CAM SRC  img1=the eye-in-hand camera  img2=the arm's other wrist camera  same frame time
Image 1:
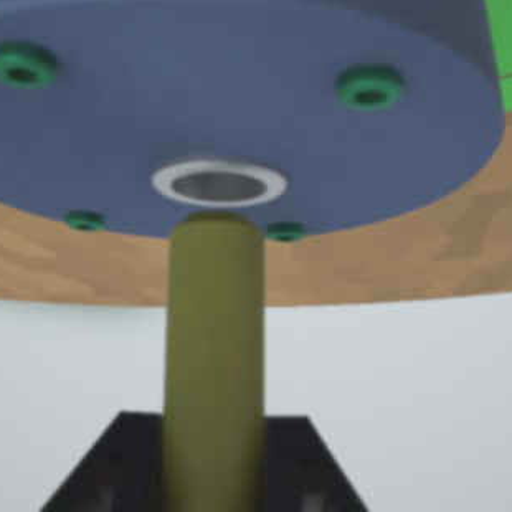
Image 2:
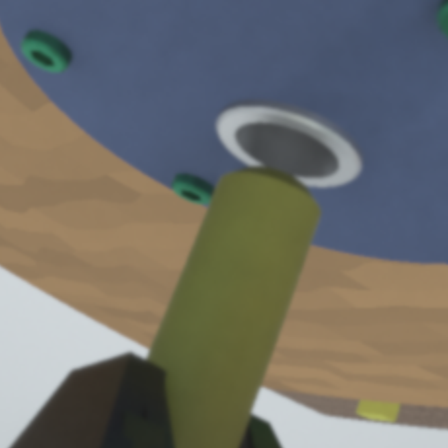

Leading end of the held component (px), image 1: (217, 219)
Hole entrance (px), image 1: (219, 188)
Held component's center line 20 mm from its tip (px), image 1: (214, 381)
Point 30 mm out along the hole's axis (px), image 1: (213, 430)
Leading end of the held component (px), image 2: (275, 183)
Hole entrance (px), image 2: (286, 151)
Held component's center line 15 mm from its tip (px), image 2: (228, 308)
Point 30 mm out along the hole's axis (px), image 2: (189, 405)
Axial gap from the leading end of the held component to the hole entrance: 4.1 mm
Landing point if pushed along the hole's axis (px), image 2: (286, 151)
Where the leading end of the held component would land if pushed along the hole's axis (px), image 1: (218, 187)
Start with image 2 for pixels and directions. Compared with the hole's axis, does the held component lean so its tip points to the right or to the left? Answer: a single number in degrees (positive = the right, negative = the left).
0
